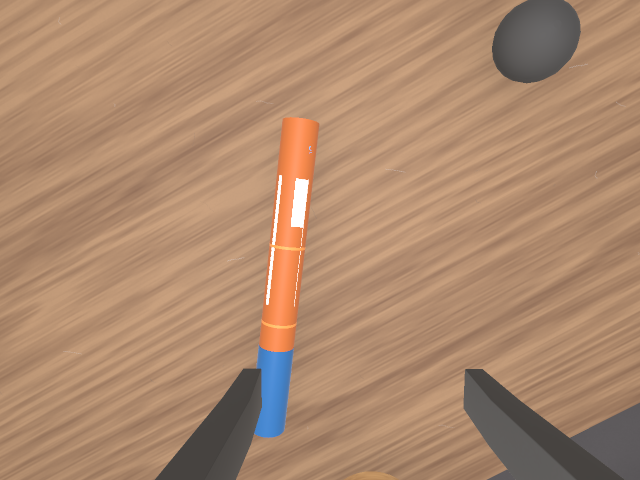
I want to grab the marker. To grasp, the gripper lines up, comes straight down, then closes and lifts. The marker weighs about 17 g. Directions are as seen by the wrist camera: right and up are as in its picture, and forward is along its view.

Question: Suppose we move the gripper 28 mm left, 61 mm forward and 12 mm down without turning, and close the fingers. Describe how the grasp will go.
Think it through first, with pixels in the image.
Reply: Open fingertips: (220, 362) and (352, 363)
Their height above the table: 8 mm
Way in: clear.
The fingers overlap it by 9 mm from their tips.
Width at the pads: 16 mm
Once gripped, the pads press on it head-on.
Weight: about 17 g
Center of mass: (283, 281), 39 mm horizontally from the middle of where it's gripped
The pads can hold that.
Answer: It's held firmly, and lifts cleanly.

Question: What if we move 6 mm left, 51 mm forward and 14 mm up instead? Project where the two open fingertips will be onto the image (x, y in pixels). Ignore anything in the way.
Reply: (266, 309) and (406, 310)

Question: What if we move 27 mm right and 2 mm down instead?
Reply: (349, 395) and (552, 396)
